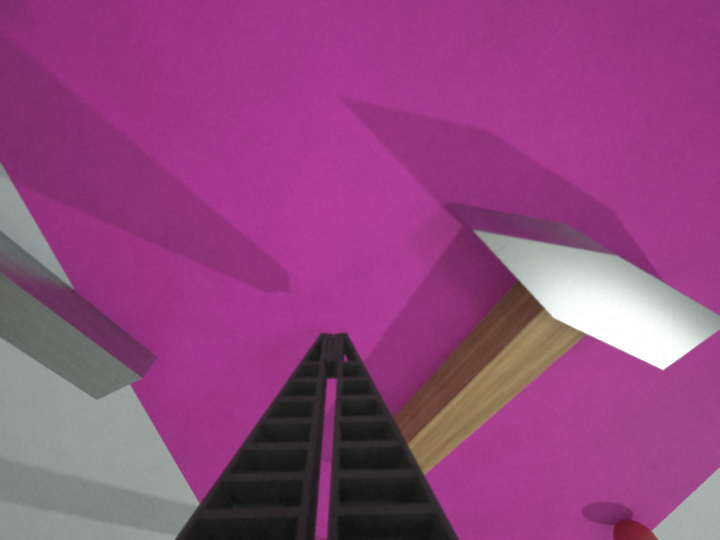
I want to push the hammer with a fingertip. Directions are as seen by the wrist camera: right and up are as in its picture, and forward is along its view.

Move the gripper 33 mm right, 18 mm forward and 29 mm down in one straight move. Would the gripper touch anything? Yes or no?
No

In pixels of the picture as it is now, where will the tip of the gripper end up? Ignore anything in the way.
(401, 390)

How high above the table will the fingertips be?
18 mm
